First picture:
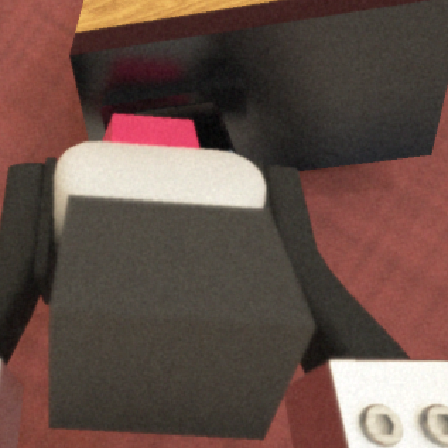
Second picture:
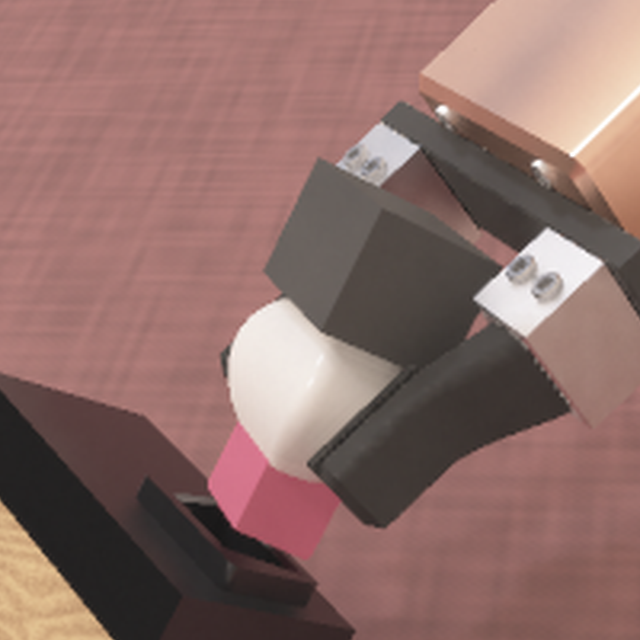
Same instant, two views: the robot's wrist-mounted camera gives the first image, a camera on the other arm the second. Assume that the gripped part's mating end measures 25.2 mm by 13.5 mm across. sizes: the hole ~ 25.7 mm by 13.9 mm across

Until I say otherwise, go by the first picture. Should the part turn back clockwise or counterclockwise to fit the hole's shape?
counterclockwise
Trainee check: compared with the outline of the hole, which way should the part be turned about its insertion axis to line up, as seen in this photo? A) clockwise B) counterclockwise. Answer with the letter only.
B
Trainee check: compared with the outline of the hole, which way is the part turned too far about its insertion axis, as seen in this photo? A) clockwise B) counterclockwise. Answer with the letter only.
A
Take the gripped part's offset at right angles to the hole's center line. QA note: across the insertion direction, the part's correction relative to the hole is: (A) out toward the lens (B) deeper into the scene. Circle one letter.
B
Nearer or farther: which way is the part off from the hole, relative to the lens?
Nearer
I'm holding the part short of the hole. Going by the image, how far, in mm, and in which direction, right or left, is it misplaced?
6 mm, left
